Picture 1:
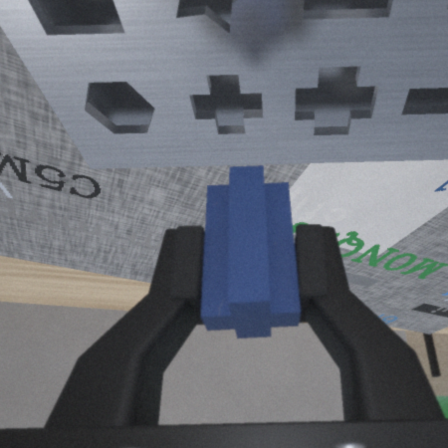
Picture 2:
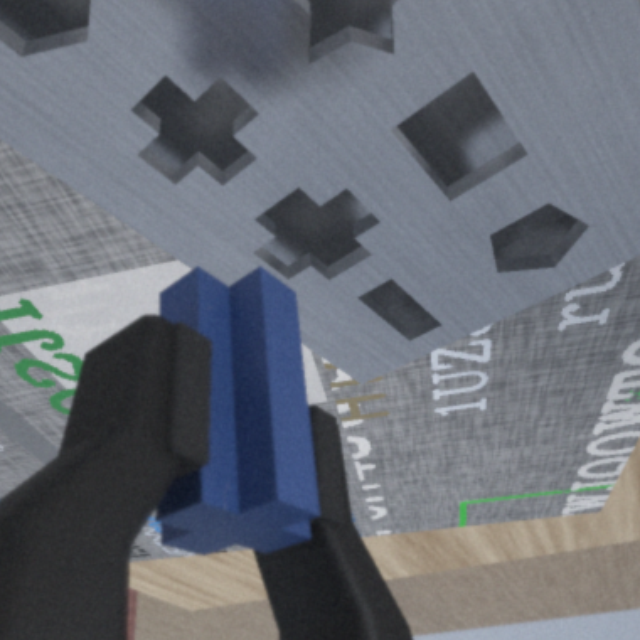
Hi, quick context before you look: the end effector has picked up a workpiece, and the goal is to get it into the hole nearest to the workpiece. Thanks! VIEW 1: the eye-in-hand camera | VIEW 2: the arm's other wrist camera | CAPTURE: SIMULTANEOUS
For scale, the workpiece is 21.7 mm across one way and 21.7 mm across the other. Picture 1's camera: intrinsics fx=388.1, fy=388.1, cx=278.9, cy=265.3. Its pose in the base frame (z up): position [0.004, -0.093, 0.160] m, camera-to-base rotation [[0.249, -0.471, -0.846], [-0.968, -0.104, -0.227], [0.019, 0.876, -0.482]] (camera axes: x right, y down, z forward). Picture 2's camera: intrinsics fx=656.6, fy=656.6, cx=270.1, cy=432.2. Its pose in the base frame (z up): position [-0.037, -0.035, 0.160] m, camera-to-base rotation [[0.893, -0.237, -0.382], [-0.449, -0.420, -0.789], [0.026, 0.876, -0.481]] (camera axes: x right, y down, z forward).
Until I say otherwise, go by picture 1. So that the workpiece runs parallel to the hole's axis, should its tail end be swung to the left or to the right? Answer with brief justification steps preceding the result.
Tip at [249, 194]
30 mm back along its center line: [251, 292]
If it were straight, that would be at [246, 293]
The difference has a component of 4.4 px to the right
At about 4.21 px/mm, that's 4.4 / 4.21 = 1.0 mm
Its tail end leans asin(1.0 / 30) = 2° that way, so its tip points to the left
Final answer: Left
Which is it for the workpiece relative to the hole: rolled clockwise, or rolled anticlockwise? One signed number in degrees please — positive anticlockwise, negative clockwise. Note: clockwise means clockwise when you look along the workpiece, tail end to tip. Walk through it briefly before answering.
Across its tip, its midline runs from [209, 195] to [288, 192]
Matched to the hole, that would run from [209, 196] to [288, 192]
So it's rolled about 1° clockwise
Final answer: -1
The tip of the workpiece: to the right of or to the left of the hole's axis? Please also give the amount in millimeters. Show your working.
Tip at [249, 194], hole at [227, 106]
Gap along the axis ≈ 36.6 mm
Pushed straight in, it lands at [251, 104]
Its miss has a component of 23.7 px to the right
Scale that way ≈ 3.13 px/mm
Offset = 23.7 / 3.13 = 7.6 mm
Final answer: 7.6 mm right
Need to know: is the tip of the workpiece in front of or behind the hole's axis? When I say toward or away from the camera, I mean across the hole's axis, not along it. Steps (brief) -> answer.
Picture 1: tip at [249, 194], hole at [227, 106]
Picture 2: tip at [227, 311], hole at [196, 135]
Let g be the gap along the axis, d the offset away from picture 1's camera, and s the offset to the right in picture 1
s ≈ 7.6 mm
In picture 1 it looks 21.6 mm out along the axis: 0.63 g + 0.77 d - 0.03 s = 21.6
In picture 2 it looks 6.3 mm across the axis (right is positive): -0.75 d + 0.66 s = 6.3
Solving: g = 36.7 mm, d = -1.7 mm
Final answer: In front
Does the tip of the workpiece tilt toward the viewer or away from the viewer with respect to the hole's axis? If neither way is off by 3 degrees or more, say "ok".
ok
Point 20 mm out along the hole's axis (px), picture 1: [224, 152]
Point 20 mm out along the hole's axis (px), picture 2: [193, 213]
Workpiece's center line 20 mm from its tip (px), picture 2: [232, 418]
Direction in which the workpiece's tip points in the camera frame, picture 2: [-0.07, -0.88, 0.47]
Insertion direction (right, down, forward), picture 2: [-0.03, -0.88, 0.48]
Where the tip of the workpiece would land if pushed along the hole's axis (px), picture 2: [228, 159]
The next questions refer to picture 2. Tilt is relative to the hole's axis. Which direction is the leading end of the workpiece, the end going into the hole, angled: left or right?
left
